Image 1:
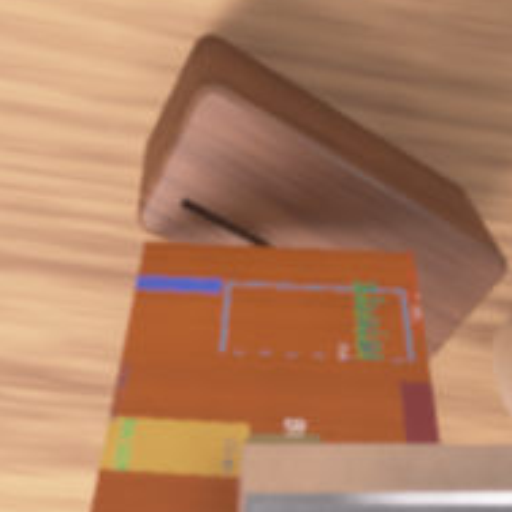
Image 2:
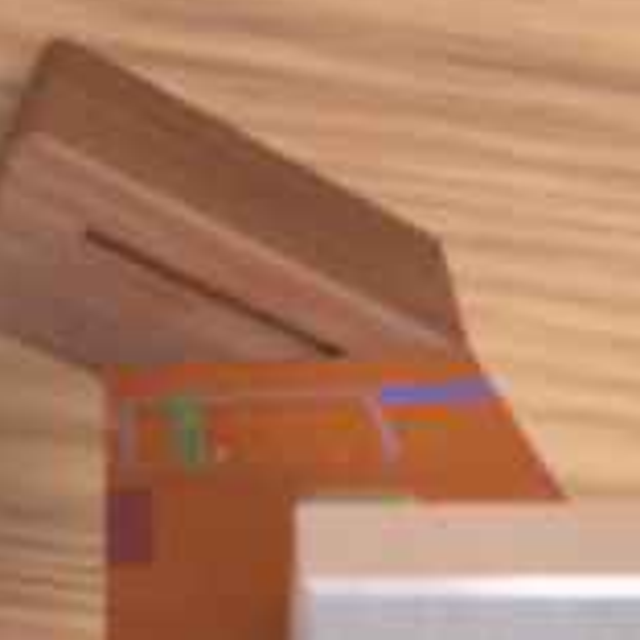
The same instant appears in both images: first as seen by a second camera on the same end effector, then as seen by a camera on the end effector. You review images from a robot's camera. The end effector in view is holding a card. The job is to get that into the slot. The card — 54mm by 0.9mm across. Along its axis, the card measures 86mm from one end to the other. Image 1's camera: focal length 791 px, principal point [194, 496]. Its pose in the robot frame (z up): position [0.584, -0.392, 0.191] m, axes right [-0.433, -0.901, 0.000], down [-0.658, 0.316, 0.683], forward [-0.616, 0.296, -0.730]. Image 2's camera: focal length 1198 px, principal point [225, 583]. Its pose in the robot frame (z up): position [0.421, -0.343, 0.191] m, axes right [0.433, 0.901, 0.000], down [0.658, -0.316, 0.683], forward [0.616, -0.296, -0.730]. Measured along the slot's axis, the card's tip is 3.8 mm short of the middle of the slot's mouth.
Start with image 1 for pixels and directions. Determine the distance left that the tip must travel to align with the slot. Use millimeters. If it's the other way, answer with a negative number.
-3.5
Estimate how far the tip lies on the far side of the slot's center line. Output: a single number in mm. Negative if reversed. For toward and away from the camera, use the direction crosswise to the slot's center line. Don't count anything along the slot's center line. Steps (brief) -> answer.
Image 1: tip at [277, 248], slot at [298, 263]
Image 2: tip at [290, 360], slot at [256, 315]
Let g be the gap along the axis, d the offset away from image 1's camera, and s the offset to the right in image 1
s ≈ -3.5 mm
In image 1 it looks -3.8 mm out along the axis: 0.46 g + 0.89 d + 0.02 s = -3.8
In image 2 it looks 6.6 mm out along the axis: 0.51 g - 0.84 d + 0.17 s = 6.6
Solving: g = 3.9 mm, d = -6.2 mm
Answer: -6.2
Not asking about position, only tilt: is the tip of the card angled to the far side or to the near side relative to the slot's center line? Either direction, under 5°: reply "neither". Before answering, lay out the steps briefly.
If it were straight, the card would be seen about 26° from end-on
It's seen about 35° from end-on
Its tail end leans 35 - 26 = 9° to the far side, so its tip points to the near side
Answer: Near side
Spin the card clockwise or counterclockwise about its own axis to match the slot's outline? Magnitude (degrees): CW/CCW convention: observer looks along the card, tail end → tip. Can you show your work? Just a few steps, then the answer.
Across its tip, its midline runs from [151, 242] to [406, 253]
Matched to the slot, that would run from [164, 187] to [379, 302]
So it's rolled about 28° counterclockwise
Answer: 28° clockwise
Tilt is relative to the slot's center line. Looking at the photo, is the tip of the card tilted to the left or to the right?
To the right.
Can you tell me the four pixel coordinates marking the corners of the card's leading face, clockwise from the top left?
[151, 240], [406, 251], [405, 255], [151, 244]
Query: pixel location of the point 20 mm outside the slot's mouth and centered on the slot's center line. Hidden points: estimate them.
[308, 312]
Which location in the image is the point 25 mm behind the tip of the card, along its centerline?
[275, 331]
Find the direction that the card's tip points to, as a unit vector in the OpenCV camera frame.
[0.08, -0.79, 0.61]
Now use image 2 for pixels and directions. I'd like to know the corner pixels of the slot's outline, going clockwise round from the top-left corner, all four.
[89, 226], [414, 385], [406, 394], [83, 238]
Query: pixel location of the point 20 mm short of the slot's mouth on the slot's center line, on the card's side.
[259, 393]
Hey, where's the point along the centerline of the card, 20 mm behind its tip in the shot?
[309, 420]
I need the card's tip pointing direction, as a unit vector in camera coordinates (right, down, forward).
[-0.08, -0.55, 0.83]
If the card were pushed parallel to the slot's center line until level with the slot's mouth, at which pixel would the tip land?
[289, 346]
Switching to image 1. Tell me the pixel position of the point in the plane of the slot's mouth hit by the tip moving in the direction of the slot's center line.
[276, 239]
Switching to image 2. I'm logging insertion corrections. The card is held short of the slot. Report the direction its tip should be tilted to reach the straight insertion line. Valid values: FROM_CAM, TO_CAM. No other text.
TO_CAM
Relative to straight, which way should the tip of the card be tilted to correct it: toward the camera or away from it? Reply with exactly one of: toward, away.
toward
